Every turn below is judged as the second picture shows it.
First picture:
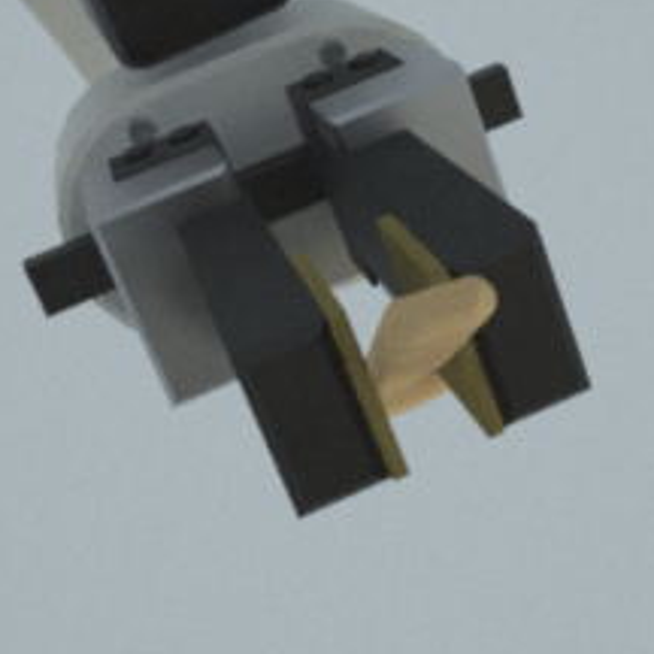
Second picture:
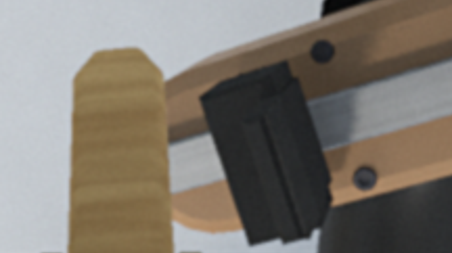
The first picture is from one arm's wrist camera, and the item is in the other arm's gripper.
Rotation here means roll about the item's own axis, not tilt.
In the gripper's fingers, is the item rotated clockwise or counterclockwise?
counterclockwise
